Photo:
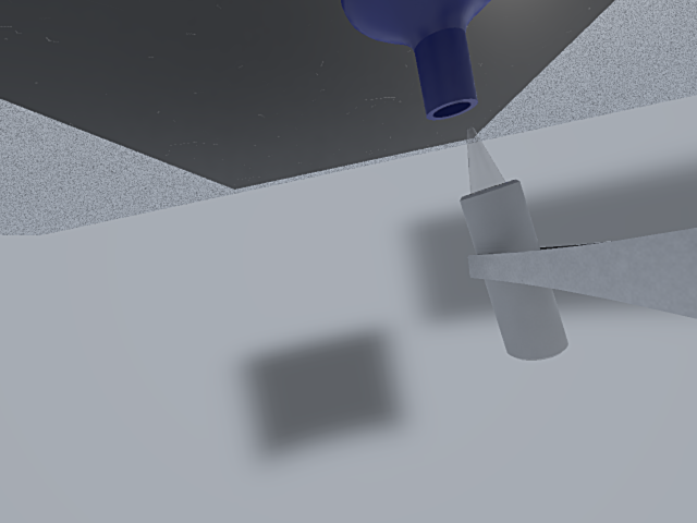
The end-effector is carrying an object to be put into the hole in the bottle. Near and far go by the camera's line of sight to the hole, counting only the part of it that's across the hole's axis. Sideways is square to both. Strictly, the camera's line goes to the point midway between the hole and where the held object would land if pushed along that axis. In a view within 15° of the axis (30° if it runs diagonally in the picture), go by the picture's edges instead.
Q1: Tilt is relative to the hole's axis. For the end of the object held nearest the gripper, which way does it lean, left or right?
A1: right
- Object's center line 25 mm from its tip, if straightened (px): (482, 199)
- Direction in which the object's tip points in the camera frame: [-0.32, -0.94, -0.07]
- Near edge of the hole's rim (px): (450, 104)
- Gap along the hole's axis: 6.7 mm
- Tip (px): (469, 128)
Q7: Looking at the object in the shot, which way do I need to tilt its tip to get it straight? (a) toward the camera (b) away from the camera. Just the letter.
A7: b
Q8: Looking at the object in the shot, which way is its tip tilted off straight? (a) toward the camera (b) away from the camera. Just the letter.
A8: a
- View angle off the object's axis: 82°
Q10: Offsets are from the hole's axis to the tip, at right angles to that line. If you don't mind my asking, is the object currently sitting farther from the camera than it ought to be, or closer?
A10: farther
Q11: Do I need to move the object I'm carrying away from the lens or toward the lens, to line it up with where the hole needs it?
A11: I need to move it toward the lens.
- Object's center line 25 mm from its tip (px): (490, 197)
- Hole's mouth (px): (451, 110)
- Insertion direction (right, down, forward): [-0.19, -0.98, -0.03]
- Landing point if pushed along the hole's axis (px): (466, 109)
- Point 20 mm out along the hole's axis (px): (462, 168)
